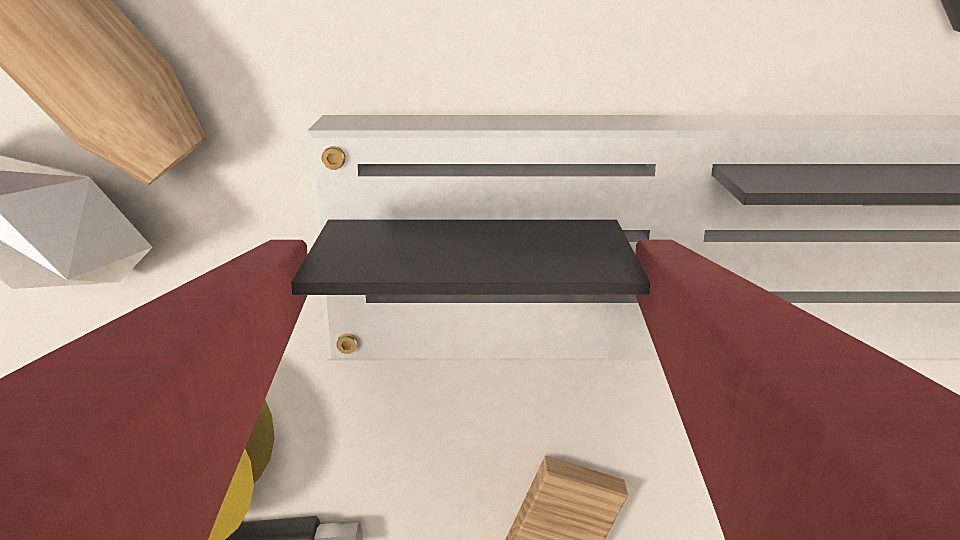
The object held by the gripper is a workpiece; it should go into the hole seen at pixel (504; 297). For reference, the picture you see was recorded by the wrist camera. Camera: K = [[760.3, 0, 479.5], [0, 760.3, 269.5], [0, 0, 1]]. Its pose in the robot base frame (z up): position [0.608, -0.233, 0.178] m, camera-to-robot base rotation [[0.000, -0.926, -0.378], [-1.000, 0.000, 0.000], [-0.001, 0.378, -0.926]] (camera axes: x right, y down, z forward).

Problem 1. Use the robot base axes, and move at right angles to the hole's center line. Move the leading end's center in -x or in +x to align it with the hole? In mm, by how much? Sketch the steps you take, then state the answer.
Move right ≈ 6.8 mm, along [0.03, -1.00, 0.00]
Move away from the camera ≈ 17.8 mm, along [-1.00, -0.03, 0.00]
x: 6.8 × 0.03 + 17.8 × -1.0 = -17.6 mm
Answer: -x, 17.6 mm

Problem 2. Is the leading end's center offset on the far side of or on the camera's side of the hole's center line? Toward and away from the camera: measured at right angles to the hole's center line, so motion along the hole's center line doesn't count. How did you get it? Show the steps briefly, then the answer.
Leading end at (472, 224), hole at (504, 297)
Gap along the axis ≈ 0.2 mm
Pushed straight in, it lands at (472, 224)
Its miss has a component of 73.7 px towards the camera
Scale that way ≈ 4.14 px/mm
Offset = 73.7 / 4.14 = 17.8 mm
Answer: camera's side

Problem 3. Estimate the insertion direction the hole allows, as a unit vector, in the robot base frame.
[0.00, 0.00, -1.00]

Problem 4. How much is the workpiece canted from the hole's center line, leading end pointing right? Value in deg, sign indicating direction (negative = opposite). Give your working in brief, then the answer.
Leading end at (472, 224)
30 mm back along its center line: (471, 277)
If it were straight, that would be at (470, 277)
The difference has a component of 0.1 px right
At about 5.44 px/mm, that's 0.1 / 5.44 = 0.0 mm
Its back end leans asin(0.0 / 30) = 0° that way
Answer: 0

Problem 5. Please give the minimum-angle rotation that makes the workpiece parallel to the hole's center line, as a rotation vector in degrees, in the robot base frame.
[0, 0, 0]

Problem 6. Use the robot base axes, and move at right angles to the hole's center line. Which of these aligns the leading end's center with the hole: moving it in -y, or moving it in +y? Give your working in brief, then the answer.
Move right ≈ 6.8 mm, along [0.03, -1.00, 0.00]
Move away from the camera ≈ 17.8 mm, along [-1.00, -0.03, 0.00]
y: 6.8 × -1.0 + 17.8 × -0.03 = -7.3 mm
Answer: -y

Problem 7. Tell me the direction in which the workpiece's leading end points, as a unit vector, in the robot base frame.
[0.00, 0.00, -1.00]
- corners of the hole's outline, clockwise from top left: (365, 291), (644, 291), (643, 302), (366, 302)
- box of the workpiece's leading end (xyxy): [329, 219, 615, 229]
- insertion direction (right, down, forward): [0.00, -0.38, 0.93]
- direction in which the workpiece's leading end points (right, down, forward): [0.00, -0.38, 0.93]
